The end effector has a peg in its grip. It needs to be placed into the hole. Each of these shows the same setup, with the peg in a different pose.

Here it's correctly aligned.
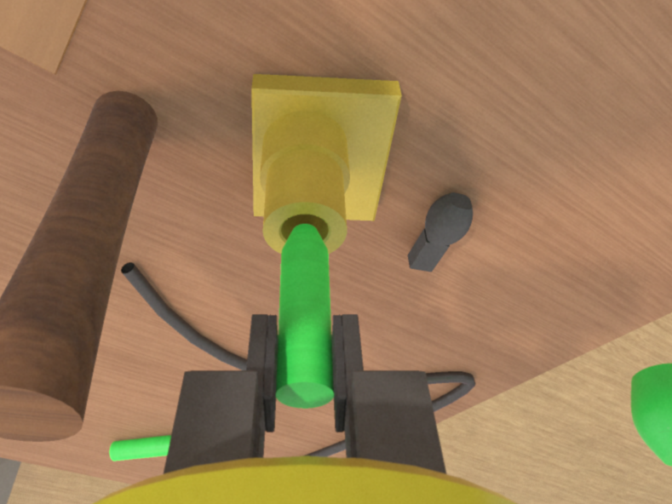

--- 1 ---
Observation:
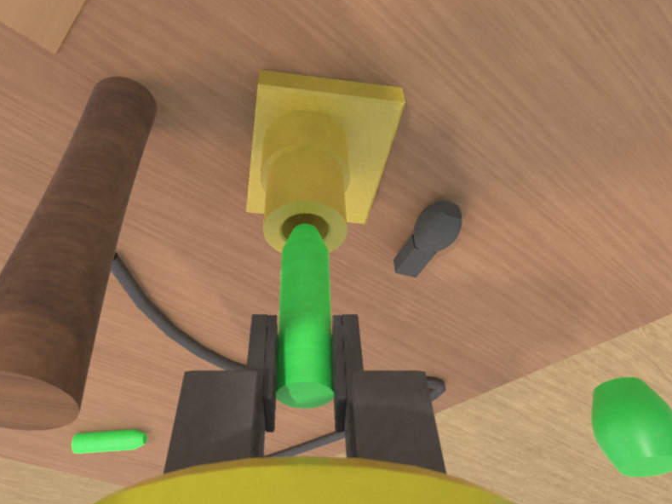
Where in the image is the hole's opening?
(305, 231)

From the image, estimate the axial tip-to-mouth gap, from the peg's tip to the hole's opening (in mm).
0.6

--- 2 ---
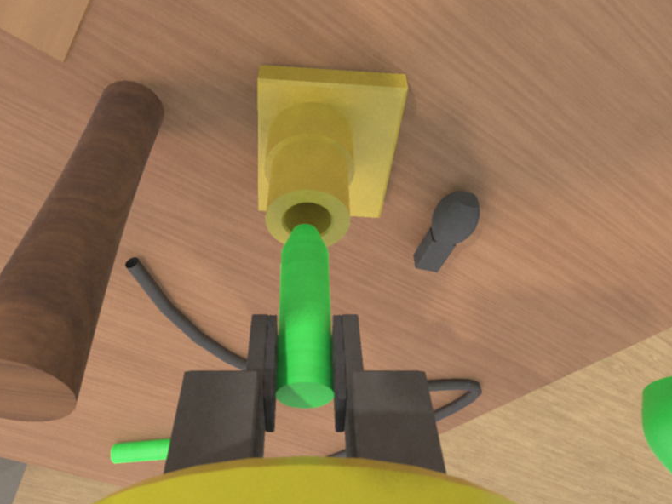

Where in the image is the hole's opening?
(307, 221)

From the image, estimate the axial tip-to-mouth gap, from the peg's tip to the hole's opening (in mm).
1.3

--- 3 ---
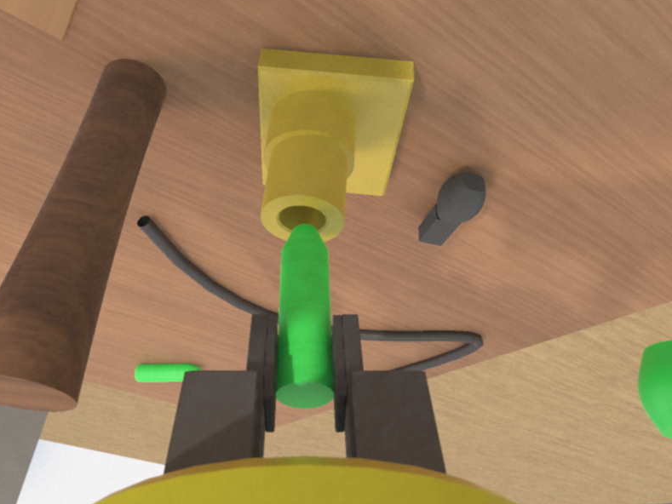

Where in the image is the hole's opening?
(302, 221)

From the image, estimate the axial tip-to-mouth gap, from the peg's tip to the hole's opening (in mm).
2.8

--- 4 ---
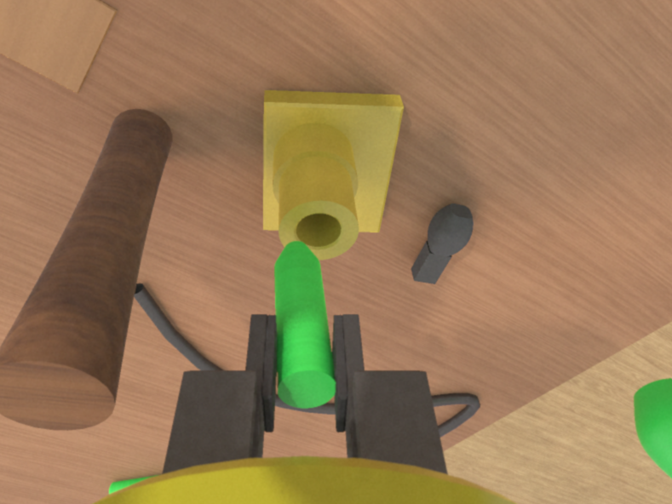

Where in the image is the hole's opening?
(318, 231)

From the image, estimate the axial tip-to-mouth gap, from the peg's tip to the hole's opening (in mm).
5.9
